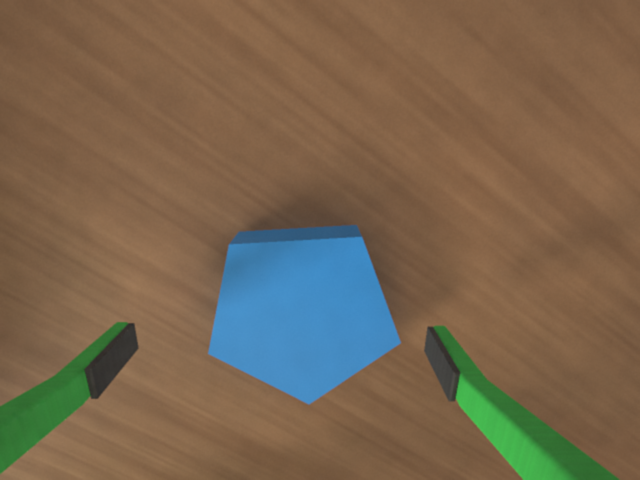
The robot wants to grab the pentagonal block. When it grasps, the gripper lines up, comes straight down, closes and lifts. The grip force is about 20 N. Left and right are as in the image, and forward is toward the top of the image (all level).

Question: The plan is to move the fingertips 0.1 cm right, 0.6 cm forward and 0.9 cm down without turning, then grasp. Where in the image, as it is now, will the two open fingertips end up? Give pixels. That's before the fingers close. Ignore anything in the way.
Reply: [150, 304] and [421, 308]

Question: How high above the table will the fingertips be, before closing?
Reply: 0.8 cm

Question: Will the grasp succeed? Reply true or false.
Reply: true
